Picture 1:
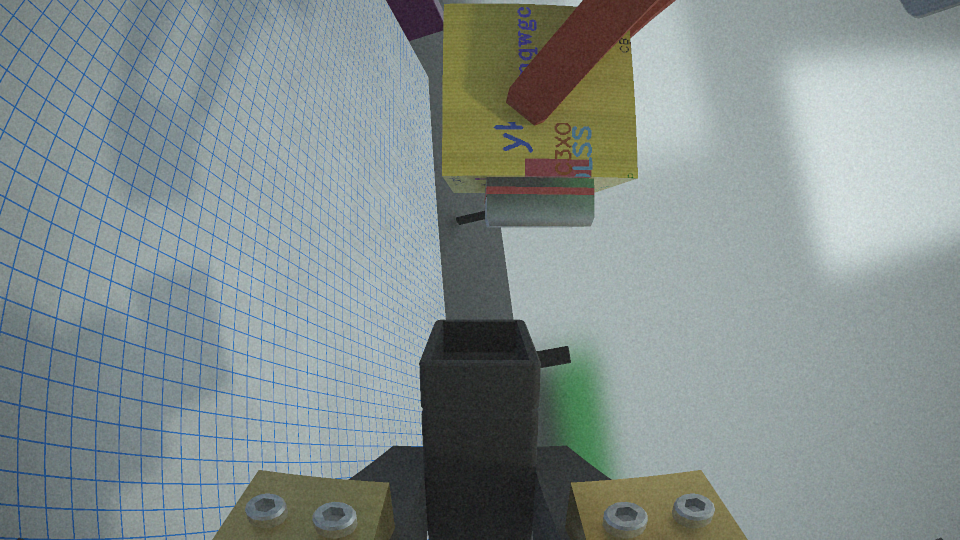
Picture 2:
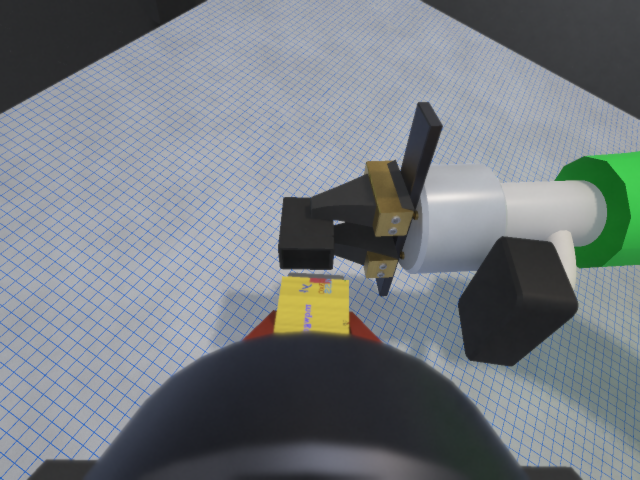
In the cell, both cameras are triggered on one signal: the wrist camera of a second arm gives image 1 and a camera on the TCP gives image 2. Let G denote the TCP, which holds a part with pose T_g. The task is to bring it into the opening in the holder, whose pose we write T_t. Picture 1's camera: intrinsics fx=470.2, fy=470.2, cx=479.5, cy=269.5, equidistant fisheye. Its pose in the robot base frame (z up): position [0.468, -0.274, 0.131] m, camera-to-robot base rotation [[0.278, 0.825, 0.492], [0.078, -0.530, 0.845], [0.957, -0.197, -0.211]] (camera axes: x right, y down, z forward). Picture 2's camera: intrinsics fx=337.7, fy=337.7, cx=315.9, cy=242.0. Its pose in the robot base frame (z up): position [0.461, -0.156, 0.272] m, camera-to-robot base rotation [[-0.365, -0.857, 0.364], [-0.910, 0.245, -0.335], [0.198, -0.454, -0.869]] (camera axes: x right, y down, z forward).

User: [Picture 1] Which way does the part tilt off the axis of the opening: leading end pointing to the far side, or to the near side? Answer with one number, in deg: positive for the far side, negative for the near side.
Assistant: -2.9
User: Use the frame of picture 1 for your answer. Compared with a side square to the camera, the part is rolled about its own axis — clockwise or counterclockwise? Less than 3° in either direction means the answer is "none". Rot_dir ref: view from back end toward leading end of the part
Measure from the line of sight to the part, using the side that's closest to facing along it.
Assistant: counterclockwise
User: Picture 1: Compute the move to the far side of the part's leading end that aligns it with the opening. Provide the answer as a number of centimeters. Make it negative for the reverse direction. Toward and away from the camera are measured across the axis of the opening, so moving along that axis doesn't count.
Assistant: 0.48
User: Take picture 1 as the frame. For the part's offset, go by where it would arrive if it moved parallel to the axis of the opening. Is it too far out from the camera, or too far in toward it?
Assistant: Too far in toward the camera, 4.8 mm.
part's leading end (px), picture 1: [531, 226]
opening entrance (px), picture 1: [479, 337]
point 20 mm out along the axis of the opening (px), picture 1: [479, 228]
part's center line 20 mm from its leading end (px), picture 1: [530, 109]
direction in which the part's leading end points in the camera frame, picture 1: [0.00, 1.00, 0.08]
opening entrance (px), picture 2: [306, 259]
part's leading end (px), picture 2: [316, 282]
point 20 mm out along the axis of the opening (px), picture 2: [305, 291]
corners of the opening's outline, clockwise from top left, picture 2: [281, 249], [331, 250], [329, 268], [283, 267]
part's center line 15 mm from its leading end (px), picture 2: [313, 310]
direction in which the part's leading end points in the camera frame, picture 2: [0.06, -0.76, 0.65]
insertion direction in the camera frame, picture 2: [0.01, -0.76, 0.65]
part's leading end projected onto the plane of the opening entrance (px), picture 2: [316, 249]
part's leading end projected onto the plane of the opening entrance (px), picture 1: [529, 346]
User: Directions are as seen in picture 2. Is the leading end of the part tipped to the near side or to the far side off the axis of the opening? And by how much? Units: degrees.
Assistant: 0.3° to the near side
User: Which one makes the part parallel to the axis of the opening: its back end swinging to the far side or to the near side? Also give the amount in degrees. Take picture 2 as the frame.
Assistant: 0.3° to the near side
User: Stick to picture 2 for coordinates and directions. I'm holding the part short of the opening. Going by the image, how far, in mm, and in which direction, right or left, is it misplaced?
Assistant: 5.2 mm, right
